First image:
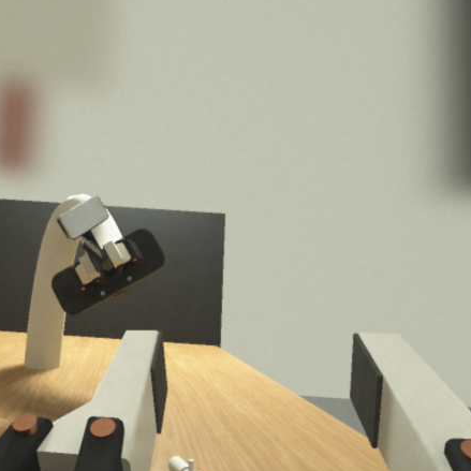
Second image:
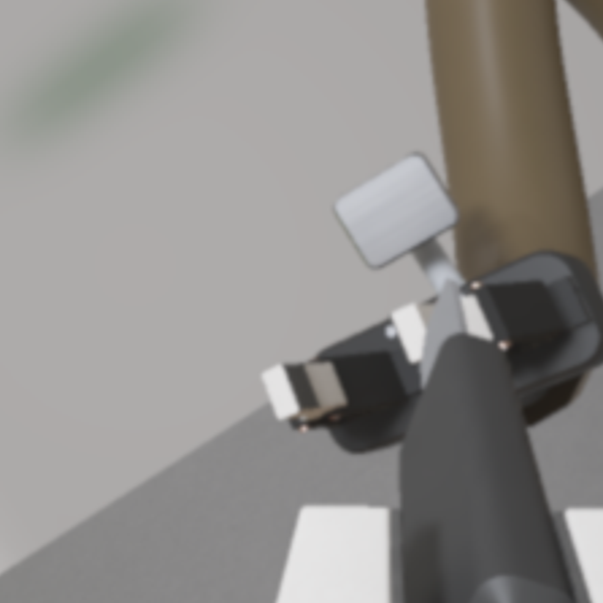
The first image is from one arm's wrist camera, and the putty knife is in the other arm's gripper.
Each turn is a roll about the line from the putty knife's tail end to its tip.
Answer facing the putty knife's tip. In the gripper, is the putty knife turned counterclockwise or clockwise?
counterclockwise
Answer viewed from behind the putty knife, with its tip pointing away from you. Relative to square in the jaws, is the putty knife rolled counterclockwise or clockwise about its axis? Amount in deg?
21 degrees clockwise
